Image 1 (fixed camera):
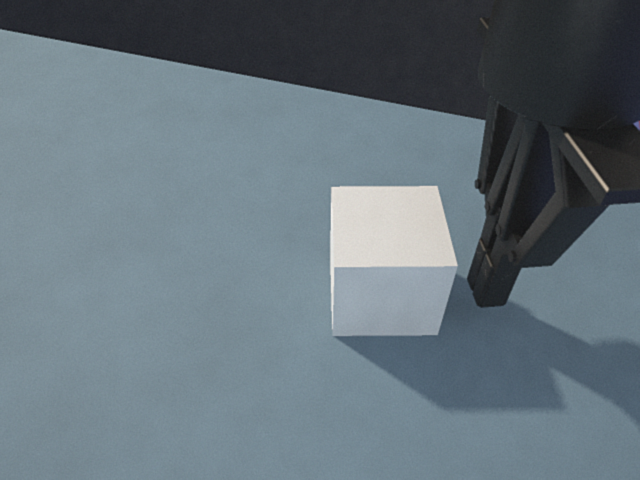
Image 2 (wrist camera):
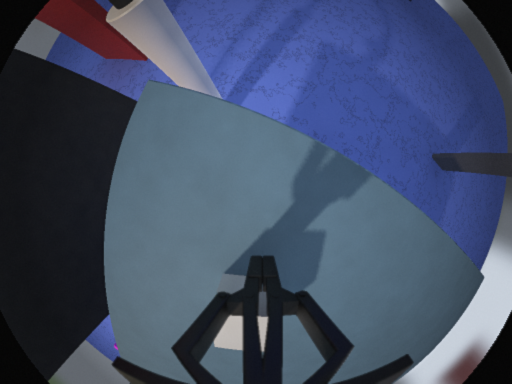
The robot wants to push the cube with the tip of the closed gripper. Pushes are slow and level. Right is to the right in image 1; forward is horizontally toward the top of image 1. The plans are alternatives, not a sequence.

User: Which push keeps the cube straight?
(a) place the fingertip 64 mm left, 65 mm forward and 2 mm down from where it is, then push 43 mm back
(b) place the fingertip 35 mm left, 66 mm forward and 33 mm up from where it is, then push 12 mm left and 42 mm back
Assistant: (b)

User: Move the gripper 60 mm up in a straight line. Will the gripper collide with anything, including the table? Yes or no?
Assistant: No

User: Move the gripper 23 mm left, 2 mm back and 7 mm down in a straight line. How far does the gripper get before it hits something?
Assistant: About 16 mm

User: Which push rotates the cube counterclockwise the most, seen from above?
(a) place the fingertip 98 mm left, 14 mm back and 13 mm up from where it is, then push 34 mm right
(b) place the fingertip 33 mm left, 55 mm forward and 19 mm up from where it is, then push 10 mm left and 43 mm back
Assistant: (a)

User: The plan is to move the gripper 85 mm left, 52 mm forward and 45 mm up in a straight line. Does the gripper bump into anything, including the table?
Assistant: Yes
